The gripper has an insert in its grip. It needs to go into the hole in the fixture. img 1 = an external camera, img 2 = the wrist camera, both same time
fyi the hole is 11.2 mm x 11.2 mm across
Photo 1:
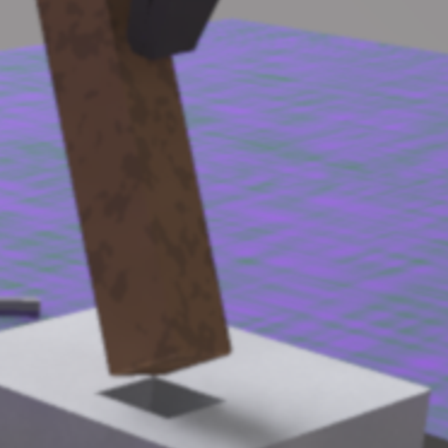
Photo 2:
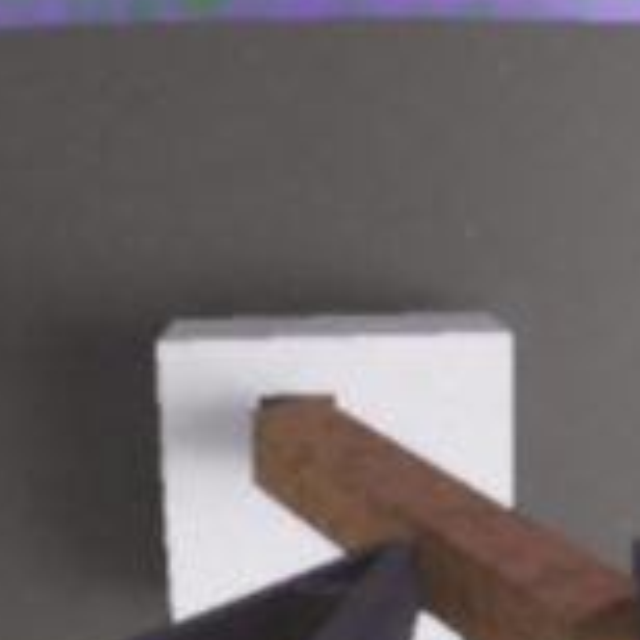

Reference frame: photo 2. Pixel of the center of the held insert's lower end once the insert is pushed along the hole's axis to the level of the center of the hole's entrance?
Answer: x=285, y=432

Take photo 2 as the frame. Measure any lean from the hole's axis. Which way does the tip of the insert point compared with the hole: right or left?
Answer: Left

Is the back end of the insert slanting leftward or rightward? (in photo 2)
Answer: It slants rightward.

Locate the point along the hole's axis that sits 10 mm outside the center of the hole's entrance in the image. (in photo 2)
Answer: x=295, y=451

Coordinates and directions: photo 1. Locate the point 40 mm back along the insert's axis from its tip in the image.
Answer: x=106, y=41

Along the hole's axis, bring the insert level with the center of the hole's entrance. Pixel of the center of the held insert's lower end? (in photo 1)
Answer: x=167, y=400

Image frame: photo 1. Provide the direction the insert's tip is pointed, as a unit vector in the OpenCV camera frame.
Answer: [0.18, 0.98, -0.12]

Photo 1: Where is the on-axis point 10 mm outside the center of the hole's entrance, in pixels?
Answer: x=169, y=316

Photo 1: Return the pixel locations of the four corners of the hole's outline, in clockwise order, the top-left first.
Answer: x=94, y=393, x=153, y=375, x=227, y=400, x=168, y=419

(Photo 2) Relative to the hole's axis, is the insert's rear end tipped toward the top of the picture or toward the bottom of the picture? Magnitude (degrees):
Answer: Down, 9 degrees

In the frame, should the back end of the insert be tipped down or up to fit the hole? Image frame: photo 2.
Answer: up

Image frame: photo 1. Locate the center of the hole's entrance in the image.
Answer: x=160, y=397

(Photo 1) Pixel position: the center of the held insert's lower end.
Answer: x=171, y=366

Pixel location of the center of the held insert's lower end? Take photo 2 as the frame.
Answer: x=285, y=439

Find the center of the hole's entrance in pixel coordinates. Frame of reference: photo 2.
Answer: x=295, y=434

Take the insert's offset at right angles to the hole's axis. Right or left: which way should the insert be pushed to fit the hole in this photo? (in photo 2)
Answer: It should be pushed to the right.

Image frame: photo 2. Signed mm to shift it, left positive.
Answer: -1.3 mm

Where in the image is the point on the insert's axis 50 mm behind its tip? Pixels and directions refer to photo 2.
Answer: x=524, y=597

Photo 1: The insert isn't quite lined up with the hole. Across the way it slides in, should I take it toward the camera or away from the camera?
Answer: away

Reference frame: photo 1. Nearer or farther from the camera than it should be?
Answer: nearer
